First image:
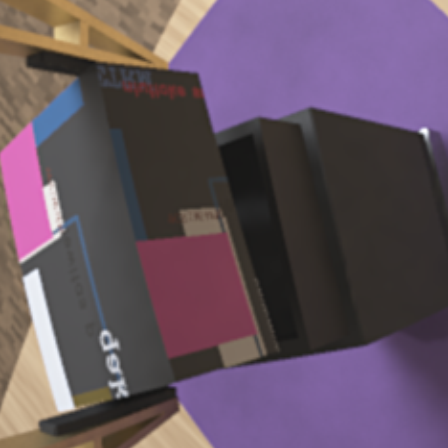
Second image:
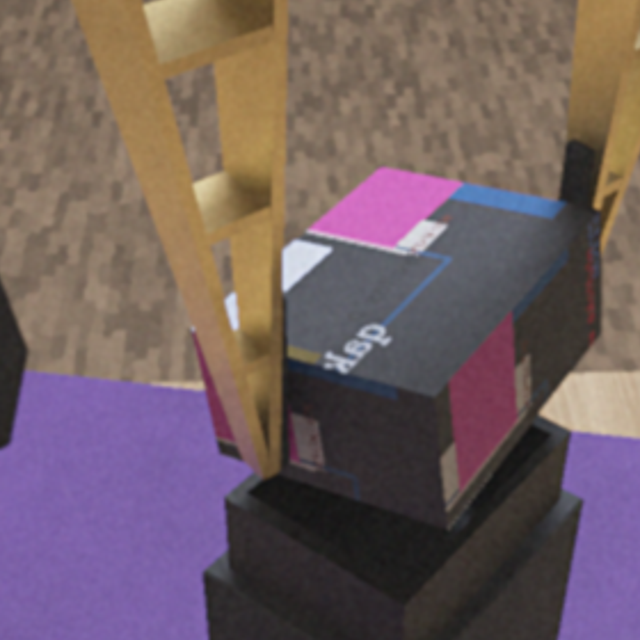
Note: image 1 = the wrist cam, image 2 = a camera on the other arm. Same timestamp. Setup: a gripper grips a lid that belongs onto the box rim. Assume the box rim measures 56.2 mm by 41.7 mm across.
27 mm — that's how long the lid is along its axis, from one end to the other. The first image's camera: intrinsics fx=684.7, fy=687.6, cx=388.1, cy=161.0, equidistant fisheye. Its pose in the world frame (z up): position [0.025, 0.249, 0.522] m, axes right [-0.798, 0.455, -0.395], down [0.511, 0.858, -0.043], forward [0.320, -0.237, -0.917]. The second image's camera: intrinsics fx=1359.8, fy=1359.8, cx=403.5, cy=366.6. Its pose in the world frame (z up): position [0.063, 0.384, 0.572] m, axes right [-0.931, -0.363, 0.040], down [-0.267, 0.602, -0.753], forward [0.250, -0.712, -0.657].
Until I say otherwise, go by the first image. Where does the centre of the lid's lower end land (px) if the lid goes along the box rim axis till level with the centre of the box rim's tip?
[212, 237]
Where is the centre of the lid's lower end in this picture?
[170, 240]
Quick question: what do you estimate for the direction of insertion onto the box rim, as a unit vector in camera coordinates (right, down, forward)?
[0.40, 0.04, 0.92]
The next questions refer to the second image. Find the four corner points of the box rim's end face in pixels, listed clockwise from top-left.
[223, 497], [402, 345], [571, 430], [404, 606]
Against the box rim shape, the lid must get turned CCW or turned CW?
CW
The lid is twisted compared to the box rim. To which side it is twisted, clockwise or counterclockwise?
Counterclockwise
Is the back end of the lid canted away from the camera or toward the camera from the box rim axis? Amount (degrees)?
Away, 5.2°
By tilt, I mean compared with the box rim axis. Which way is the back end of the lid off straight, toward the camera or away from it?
Away from the camera, by 5.2°.
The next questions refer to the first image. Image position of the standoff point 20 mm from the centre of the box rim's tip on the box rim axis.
[160, 256]
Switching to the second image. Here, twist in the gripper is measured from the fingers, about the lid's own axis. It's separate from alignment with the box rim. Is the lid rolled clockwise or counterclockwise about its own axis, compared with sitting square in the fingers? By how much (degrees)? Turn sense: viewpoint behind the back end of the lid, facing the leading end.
Counterclockwise, 18.6°
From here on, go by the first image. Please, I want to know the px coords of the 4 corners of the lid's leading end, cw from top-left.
[91, 154], [199, 72], [279, 350], [151, 386]
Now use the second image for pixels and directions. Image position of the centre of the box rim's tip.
[403, 462]
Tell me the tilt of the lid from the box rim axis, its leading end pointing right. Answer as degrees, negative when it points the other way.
7.9
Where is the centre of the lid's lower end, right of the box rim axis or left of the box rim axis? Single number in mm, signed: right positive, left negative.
2.0
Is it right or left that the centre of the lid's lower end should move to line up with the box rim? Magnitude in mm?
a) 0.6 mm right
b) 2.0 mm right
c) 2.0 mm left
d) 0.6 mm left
c
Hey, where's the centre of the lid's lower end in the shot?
[418, 392]
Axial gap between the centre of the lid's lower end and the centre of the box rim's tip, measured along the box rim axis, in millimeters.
15.9 mm
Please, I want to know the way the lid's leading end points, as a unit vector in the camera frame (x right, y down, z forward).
[0.09, 0.81, 0.58]
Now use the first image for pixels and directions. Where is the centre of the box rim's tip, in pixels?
[214, 250]
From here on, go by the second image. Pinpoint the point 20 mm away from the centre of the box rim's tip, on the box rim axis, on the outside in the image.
[407, 385]
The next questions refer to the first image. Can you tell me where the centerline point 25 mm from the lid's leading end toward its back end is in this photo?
[78, 250]
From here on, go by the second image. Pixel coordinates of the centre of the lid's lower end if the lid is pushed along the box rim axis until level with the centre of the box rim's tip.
[414, 453]
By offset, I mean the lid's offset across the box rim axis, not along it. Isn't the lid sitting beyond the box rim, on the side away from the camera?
Yes
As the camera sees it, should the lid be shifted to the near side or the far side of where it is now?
the near side
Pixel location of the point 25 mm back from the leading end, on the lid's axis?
[405, 278]
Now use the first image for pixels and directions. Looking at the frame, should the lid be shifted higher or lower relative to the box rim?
Lower
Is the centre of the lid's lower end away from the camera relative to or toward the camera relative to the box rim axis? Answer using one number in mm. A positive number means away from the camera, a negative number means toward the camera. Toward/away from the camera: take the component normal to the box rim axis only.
0.3
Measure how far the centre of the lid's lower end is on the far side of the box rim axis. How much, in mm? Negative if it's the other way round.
0.3
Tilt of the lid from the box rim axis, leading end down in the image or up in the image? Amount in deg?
Up, 1.4°
